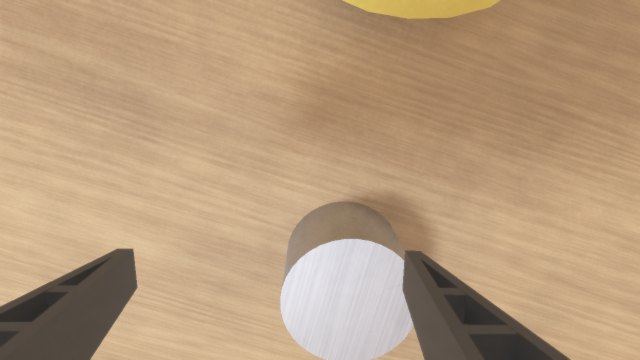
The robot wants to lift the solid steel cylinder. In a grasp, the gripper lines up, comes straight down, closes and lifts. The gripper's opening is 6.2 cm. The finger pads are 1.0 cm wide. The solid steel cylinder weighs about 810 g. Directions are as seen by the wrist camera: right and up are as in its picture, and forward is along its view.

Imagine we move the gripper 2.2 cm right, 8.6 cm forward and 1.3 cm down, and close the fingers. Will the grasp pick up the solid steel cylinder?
Yes.

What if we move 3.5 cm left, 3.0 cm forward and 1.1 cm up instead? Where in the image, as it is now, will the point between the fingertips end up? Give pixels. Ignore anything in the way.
(166, 211)

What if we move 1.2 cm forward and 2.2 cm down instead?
(275, 347)

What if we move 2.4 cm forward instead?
(279, 252)
